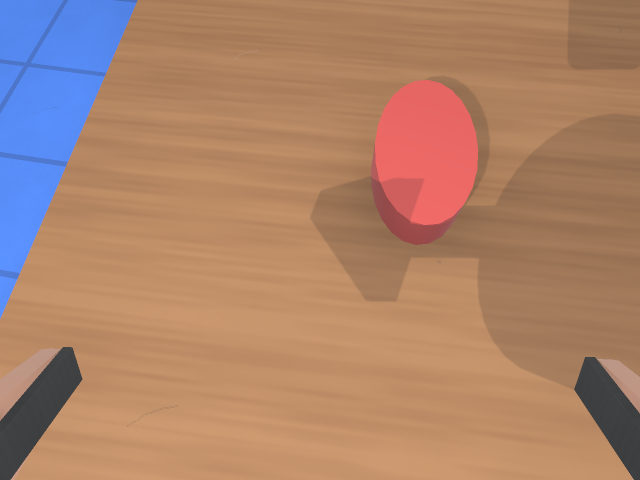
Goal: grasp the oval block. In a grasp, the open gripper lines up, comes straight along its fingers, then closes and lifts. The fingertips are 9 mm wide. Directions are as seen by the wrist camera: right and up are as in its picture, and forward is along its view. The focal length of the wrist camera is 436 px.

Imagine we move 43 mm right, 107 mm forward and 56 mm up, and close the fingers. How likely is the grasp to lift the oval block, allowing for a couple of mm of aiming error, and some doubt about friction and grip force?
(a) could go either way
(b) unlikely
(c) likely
c

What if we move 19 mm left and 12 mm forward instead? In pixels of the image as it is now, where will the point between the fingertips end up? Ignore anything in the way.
(241, 353)

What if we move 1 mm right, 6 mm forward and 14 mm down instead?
(327, 422)

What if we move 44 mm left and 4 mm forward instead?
(117, 361)

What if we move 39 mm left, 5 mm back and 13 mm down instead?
(119, 441)
